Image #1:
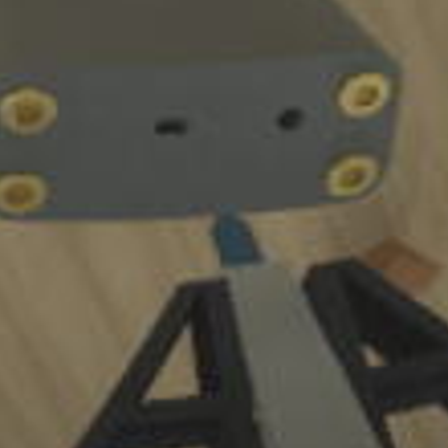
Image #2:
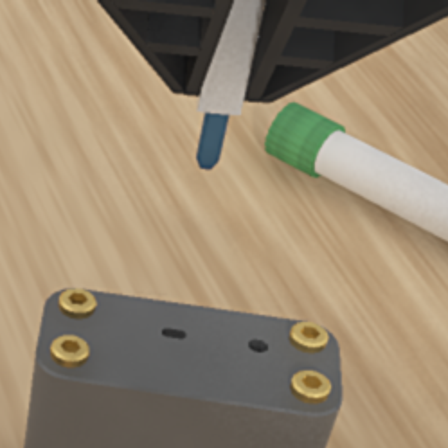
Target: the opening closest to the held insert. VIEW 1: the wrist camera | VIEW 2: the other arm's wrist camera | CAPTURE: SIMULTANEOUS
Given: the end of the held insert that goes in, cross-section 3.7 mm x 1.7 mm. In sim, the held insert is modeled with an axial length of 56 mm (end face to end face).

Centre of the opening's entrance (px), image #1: (172, 127)
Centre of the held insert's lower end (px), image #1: (225, 219)
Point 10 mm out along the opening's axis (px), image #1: (187, 164)
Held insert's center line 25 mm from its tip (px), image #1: (287, 371)
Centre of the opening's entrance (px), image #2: (174, 333)
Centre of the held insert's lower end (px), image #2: (205, 167)
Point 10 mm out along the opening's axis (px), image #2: (184, 286)
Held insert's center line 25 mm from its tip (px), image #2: (237, 17)
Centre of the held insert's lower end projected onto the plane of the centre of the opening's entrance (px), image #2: (172, 316)
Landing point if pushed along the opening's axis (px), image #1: (172, 98)
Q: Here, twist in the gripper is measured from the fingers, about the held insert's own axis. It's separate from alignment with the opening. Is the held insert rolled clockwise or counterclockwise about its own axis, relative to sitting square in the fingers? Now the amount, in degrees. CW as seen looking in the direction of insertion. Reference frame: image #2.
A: Hard to tell from this view: somewhere between 17 deg clockwise and 12 deg counterclockwise. A closer look or another angle would help.
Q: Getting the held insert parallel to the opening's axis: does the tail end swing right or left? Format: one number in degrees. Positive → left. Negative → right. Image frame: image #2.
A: 0
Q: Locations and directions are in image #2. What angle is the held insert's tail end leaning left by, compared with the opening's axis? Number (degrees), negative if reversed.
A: 0
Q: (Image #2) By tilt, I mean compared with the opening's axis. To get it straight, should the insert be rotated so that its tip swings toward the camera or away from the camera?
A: Toward the camera
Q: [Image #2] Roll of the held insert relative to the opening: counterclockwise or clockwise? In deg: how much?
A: Unclear from this view: somewhere between 19 deg clockwise and 11 deg counterclockwise. I'd look again from closer, or from another side.
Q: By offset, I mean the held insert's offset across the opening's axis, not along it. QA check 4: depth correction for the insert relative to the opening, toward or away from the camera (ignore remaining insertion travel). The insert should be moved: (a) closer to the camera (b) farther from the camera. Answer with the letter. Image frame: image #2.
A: a
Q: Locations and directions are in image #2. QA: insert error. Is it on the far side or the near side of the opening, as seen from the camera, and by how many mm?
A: Far side, 4.2 mm
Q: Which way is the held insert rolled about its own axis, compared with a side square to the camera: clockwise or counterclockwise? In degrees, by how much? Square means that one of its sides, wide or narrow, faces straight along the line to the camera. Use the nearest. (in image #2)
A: Hard to tell from this view: probably between 3 deg counterclockwise and 32 deg counterclockwise. A closer look or another angle would help.
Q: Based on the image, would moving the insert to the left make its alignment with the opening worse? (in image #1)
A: No
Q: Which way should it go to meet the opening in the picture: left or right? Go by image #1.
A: Left
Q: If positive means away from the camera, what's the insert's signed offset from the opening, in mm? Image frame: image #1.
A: -4.1 mm
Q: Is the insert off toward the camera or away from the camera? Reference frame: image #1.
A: toward the camera
